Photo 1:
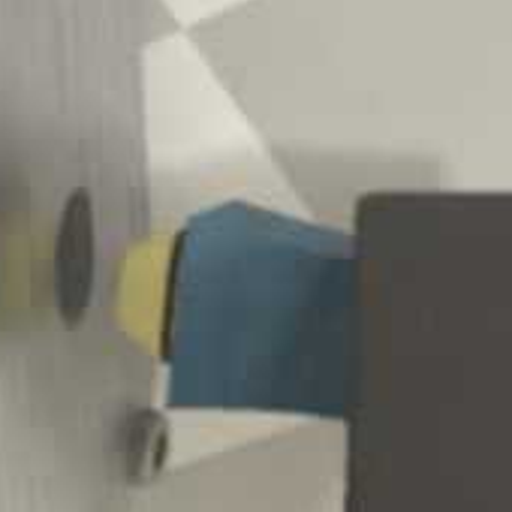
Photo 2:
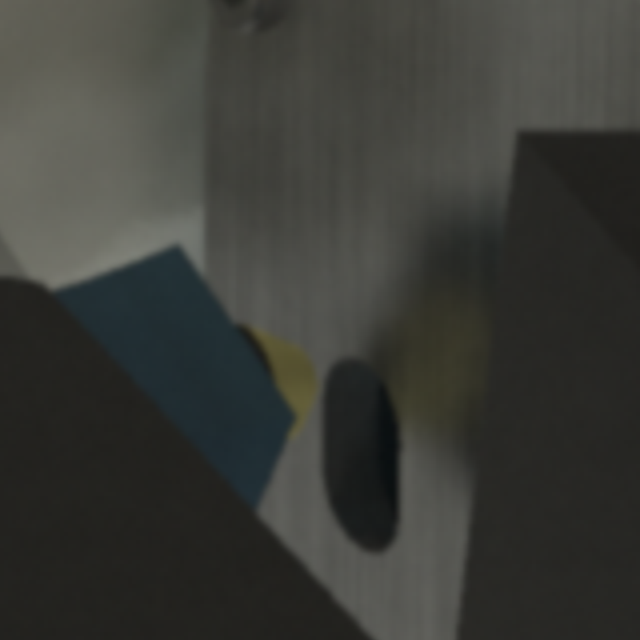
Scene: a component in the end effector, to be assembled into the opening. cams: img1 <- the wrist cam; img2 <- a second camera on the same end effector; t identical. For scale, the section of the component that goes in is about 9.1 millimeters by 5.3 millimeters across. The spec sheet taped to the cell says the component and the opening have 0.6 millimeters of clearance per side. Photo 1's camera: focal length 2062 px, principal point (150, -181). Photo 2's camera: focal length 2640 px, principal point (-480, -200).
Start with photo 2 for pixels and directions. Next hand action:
Twist the component 28 degrees anticlockwise, as seen from its tail end. Shift the component 3.8 mm toward the bottom of the picture. Then guide it straight in.
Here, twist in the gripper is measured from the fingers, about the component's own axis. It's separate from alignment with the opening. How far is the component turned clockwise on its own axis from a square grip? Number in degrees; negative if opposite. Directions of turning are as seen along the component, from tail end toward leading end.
20
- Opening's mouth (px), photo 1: (75, 259)
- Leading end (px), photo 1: (126, 286)
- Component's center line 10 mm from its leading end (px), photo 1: (270, 311)
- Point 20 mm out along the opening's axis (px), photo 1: (373, 310)
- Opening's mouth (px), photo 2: (360, 455)
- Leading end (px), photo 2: (292, 390)
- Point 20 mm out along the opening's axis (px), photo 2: (18, 524)
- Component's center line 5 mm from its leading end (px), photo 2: (210, 405)
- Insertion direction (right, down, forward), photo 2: [0.95, -0.09, 0.31]
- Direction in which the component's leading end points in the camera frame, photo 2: [0.95, -0.09, 0.31]
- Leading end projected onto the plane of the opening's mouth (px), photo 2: (335, 381)
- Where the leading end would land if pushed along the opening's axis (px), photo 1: (89, 279)
